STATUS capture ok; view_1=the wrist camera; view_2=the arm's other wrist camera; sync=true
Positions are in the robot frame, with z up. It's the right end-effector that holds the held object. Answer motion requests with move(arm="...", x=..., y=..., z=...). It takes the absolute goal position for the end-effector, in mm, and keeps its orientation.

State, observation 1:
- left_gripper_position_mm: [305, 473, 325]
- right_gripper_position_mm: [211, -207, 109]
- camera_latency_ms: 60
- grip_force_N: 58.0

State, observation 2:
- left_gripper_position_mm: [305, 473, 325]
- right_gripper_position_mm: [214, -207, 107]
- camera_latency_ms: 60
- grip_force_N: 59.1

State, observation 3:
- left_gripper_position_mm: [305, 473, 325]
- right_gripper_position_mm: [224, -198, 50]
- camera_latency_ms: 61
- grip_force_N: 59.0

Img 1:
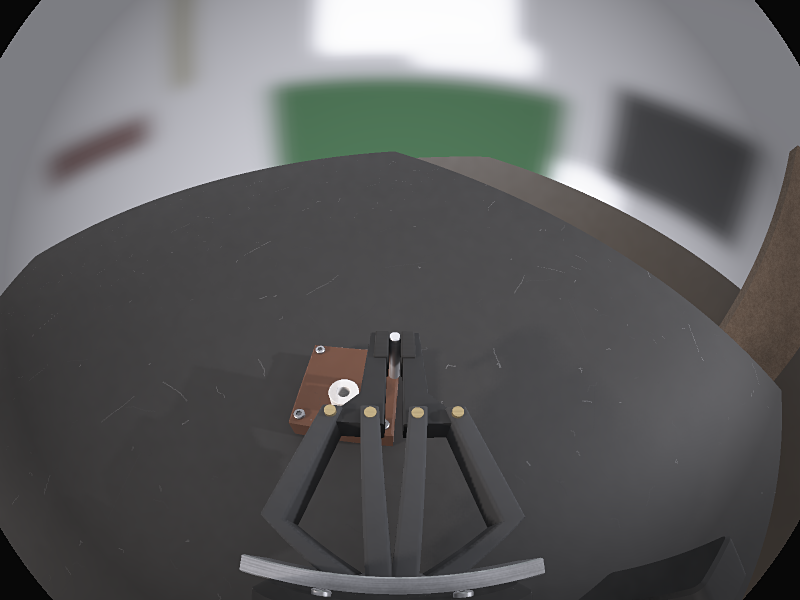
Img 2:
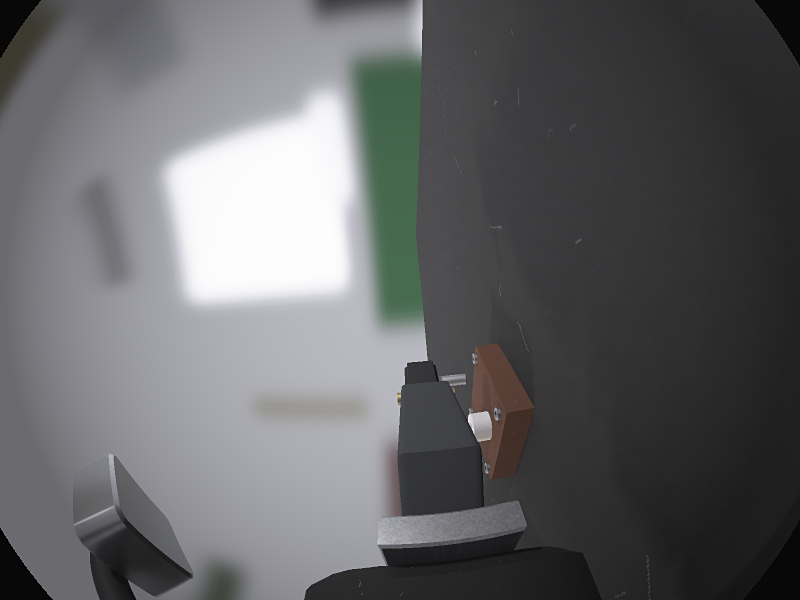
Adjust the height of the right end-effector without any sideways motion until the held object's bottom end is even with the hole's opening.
move(arm="right", x=224, y=-198, z=48)
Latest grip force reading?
59.0 N
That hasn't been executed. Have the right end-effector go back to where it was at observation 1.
move(arm="right", x=211, y=-207, z=109)
